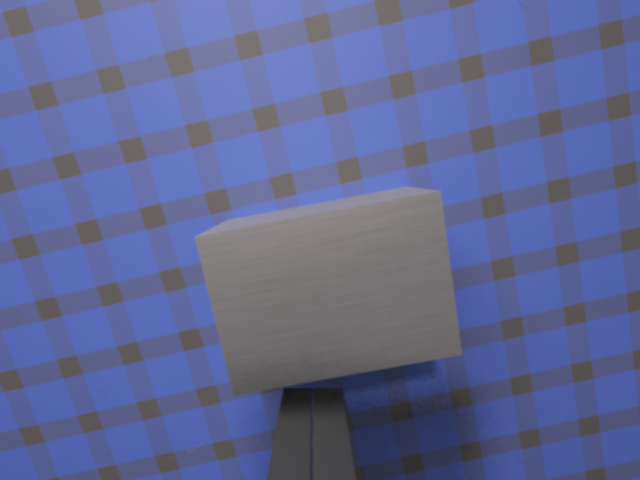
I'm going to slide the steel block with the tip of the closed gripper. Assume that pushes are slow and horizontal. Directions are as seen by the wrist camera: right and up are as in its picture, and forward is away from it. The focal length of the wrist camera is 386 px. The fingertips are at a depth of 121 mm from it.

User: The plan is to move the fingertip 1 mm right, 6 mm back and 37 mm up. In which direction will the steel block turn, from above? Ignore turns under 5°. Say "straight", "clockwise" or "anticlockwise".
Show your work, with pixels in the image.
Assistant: The push goes from (312, 411) to (315, 297).
In the image, it goes mostly up.
The center of mass is at (329, 278).
The push's line passes left of the center of mass.
Pushing up, left of the center of mass, turns it clockwise.
Answer: clockwise

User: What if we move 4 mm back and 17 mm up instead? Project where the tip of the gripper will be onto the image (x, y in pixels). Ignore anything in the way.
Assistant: (312, 362)
